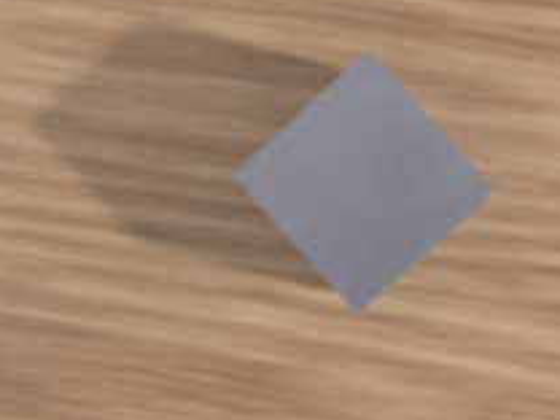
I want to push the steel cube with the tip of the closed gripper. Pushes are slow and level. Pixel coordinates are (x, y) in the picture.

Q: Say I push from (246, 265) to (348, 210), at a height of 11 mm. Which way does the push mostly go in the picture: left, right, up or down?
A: right

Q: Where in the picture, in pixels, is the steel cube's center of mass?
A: (371, 188)

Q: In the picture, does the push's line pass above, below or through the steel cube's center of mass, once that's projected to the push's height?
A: Through it

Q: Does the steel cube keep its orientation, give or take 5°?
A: Yes
